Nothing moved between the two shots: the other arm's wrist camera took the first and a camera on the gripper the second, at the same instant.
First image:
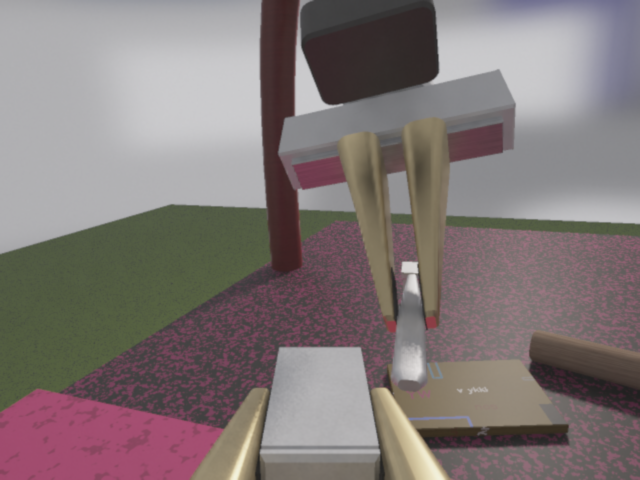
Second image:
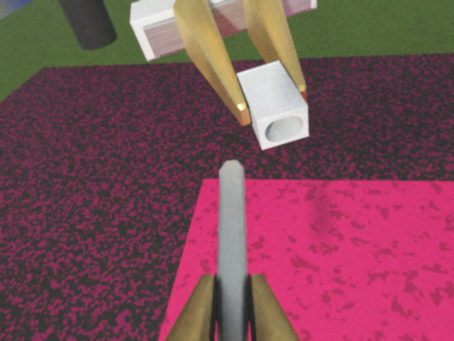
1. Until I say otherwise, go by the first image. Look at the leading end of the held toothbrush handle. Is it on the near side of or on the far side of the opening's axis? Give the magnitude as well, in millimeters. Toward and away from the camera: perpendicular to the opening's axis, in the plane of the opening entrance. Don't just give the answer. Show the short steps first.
The first image: leading end at [409, 385], opening at [319, 374]
The second image: leading end at [231, 163], opening at [284, 129]
Let g be the gap along the axis, d the offset away from the first image's camera, and s the offset to the right in the first image
s ≈ 23.0 mm
In the first image it looks -2.8 mm out along the axis: 0.53 g - 0.84 d + 0.16 s = -2.8
In the second image it looks 2.5 mm out along the axis: 0.69 g + 0.65 d - 0.31 s = 2.5
Solving: g = 4.2 mm, d = 10.4 mm
Final answer: far side, 10.4 mm
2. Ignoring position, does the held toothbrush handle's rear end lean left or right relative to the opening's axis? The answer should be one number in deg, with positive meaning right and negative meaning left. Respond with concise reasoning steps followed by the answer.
Leading end at [409, 385]
50 mm back along its center line: [410, 320]
If it were straight, that would be at [383, 311]
The difference has a component of 25.3 px right
At about 2.61 px/mm, that's 25.3 / 2.61 = 9.7 mm
Its rear end leans asin(9.7 / 50) = 11° that way, so its leading end points left
Final answer: +11
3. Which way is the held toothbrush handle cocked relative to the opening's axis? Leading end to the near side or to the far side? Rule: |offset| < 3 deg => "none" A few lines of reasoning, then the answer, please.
Leading end at [409, 385]
50 mm back along its center line: [410, 320]
If it were straight, that would be at [383, 311]
The difference has a component of 12.5 px to the far side
At about 2.39 px/mm, that's 12.5 / 2.39 = 5.2 mm
Its rear end leans asin(5.2 / 50) = 6° that way, so its leading end points to the near side
Final answer: near side
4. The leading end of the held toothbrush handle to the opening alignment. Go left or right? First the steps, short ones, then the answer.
Leading end at [409, 385], opening at [319, 374]
Gap along the axis ≈ 4.1 mm
Pushed straight in, it lands at [412, 394]
Its miss has a component of 87.2 px right
Scale that way ≈ 3.8 px/mm
Offset = 87.2 / 3.8 = 22.9 mm
Final answer: left
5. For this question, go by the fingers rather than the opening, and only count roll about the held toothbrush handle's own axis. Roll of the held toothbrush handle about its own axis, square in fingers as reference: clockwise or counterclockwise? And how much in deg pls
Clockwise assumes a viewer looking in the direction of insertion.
counterclockwise, 11 deg
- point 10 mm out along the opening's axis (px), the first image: [319, 355]
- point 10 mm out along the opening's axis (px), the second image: [292, 145]
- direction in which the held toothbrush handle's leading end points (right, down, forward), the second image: [0.01, -0.80, 0.61]
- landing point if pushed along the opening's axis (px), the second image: [230, 156]
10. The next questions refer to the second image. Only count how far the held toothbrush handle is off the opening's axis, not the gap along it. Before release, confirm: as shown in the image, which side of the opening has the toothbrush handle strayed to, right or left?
Left
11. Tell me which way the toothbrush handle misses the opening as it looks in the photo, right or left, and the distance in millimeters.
Left, 25.0 millimeters
